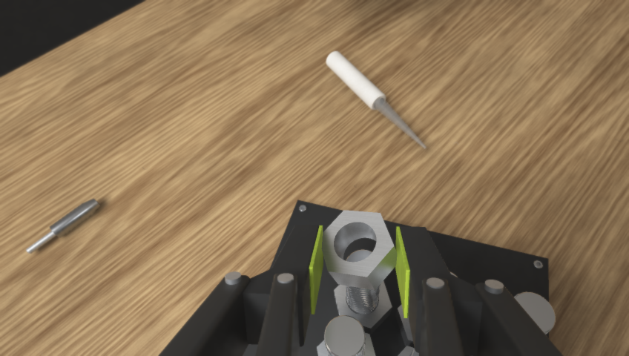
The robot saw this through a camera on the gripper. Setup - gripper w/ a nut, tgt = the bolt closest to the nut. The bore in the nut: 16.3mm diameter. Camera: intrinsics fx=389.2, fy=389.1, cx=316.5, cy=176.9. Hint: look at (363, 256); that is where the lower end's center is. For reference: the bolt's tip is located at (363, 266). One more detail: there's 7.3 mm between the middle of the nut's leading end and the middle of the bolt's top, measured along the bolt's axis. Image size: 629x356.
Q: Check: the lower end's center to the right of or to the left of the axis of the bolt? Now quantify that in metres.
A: Left, 0.0001 m
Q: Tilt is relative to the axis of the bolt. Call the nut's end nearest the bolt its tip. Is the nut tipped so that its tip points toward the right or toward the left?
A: Its tip points toward the right.
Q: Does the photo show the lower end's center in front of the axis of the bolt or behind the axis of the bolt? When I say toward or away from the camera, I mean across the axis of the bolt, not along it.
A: Behind
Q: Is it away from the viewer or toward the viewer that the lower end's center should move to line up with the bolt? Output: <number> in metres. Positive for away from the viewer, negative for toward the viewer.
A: -0.0013
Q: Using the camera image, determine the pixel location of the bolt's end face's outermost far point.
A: (363, 250)
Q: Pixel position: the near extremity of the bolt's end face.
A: (362, 283)
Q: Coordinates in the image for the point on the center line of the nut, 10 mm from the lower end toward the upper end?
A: (357, 245)
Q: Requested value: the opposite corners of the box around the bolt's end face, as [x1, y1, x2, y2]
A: [345, 250, 380, 283]
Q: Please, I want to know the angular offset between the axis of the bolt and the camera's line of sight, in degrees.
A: 22.2 deg
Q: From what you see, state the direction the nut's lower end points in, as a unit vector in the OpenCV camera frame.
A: [0.32, 0.56, 0.76]
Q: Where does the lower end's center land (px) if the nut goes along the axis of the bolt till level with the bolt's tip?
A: (363, 263)
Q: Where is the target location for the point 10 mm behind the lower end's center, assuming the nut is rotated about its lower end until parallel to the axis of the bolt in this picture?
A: (363, 245)
